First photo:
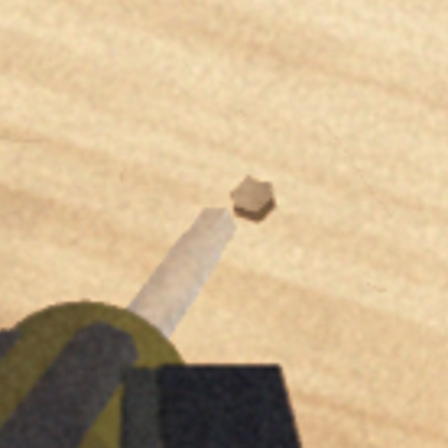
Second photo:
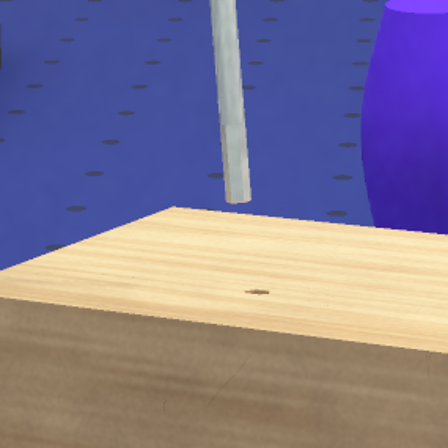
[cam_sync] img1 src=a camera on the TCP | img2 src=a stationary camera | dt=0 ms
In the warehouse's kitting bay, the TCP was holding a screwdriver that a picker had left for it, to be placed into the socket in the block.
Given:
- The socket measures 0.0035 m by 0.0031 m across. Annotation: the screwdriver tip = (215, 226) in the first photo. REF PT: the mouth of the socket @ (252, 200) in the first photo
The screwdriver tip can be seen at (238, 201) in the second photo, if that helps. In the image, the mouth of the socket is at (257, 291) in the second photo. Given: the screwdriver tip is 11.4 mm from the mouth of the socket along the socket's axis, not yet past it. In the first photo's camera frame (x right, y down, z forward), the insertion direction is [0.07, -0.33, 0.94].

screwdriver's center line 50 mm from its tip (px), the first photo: (111, 375)
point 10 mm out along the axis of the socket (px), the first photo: (256, 228)
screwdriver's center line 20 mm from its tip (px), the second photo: (226, 44)
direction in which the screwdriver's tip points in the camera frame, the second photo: [0.10, 0.98, 0.19]
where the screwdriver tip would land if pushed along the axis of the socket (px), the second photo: (234, 289)
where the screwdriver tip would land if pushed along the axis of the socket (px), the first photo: (213, 194)
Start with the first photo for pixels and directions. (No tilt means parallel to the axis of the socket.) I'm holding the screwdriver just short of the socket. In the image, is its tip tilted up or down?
Down
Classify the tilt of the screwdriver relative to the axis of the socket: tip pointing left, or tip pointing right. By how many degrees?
right, 8°
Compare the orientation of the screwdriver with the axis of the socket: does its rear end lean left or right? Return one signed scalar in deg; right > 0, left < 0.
-8
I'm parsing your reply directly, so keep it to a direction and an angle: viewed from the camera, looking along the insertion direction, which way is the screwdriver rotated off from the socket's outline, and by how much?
counterclockwise 16°
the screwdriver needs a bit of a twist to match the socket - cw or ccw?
cw
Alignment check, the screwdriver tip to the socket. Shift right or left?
right
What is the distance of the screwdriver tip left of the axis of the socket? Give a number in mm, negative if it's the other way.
3
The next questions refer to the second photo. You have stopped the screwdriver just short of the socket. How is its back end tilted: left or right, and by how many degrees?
Left, 8°
